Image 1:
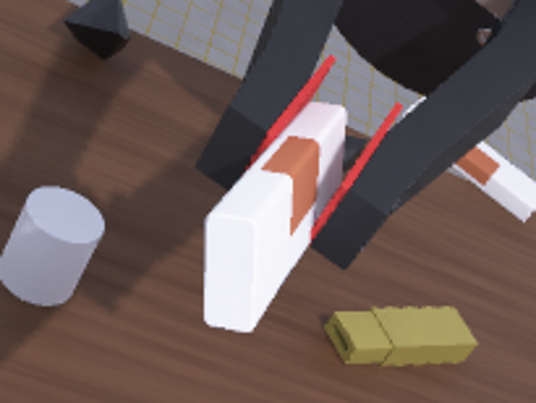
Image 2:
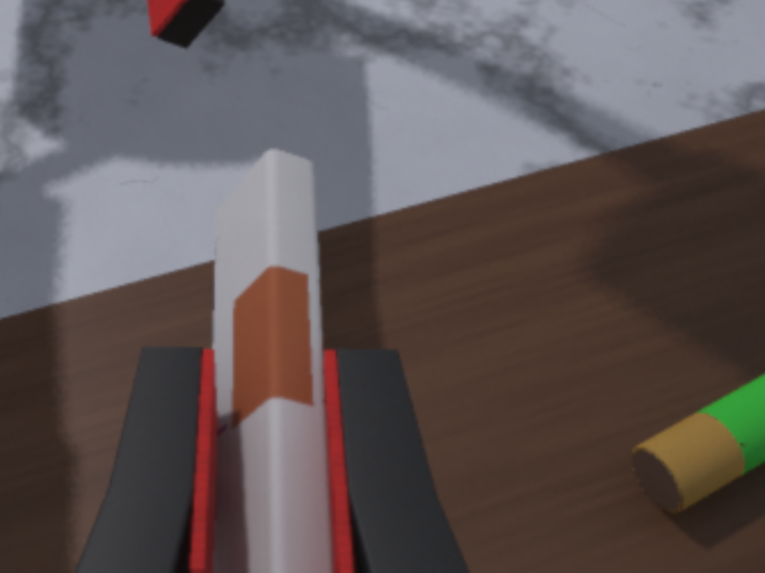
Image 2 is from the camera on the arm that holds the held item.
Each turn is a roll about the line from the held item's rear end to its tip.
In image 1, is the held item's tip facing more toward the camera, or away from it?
Toward
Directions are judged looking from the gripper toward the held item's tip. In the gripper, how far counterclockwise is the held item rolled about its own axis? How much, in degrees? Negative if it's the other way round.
-28
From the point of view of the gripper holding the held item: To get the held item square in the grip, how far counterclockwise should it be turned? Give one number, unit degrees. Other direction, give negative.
28
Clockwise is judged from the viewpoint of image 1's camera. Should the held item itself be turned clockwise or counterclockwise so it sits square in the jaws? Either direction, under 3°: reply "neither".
Clockwise
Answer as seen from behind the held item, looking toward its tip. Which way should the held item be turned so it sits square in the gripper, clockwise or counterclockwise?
Counterclockwise
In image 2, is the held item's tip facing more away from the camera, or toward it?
Away
